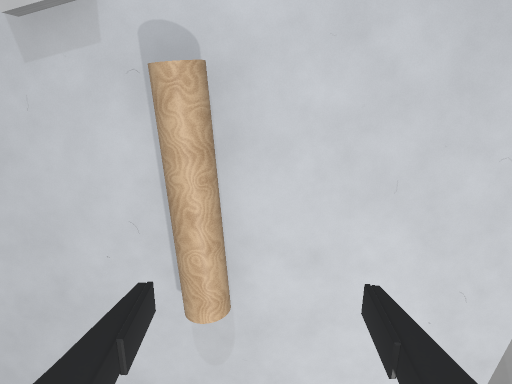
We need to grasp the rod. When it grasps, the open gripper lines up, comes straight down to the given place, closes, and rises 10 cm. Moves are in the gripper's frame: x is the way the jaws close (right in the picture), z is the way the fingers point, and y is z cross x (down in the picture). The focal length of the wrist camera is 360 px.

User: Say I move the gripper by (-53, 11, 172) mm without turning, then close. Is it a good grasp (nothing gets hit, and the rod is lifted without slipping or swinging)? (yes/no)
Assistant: yes

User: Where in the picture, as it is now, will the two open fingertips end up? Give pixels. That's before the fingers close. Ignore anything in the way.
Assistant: (149, 178) and (231, 179)

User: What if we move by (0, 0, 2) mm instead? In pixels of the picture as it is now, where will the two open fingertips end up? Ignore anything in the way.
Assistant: (156, 293) and (361, 295)

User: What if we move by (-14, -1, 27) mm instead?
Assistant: (136, 252) and (304, 254)
